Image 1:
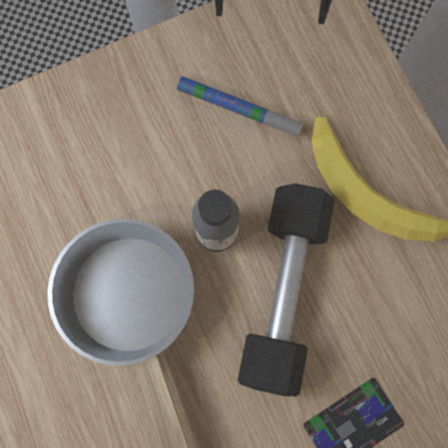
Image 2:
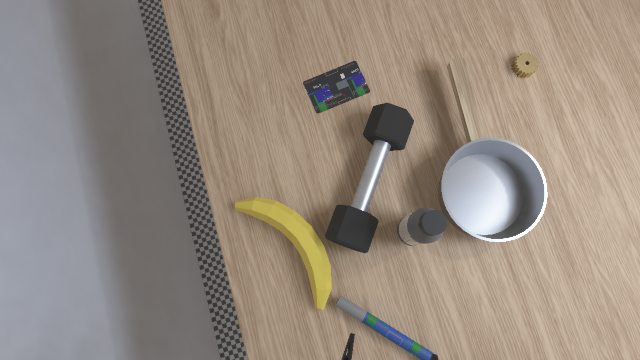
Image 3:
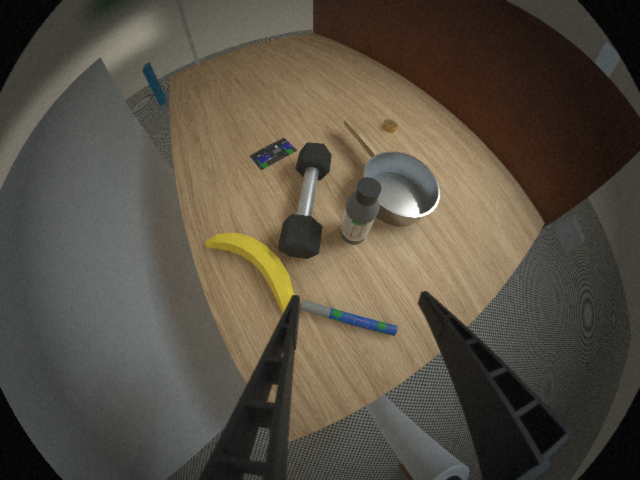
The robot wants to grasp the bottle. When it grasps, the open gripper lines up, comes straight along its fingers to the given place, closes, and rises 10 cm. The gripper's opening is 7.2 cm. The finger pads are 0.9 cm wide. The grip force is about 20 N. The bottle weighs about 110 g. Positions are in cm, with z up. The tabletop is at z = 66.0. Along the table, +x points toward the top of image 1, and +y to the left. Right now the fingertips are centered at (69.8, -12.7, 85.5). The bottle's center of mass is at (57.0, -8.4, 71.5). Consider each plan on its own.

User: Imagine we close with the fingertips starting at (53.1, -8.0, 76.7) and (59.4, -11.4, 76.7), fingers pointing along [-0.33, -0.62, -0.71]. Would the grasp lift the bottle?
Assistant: Yes.

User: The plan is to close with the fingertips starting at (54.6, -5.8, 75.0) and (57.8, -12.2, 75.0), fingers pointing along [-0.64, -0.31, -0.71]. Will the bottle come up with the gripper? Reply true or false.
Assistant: true

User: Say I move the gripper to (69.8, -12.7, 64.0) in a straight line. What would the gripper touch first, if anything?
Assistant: The marker
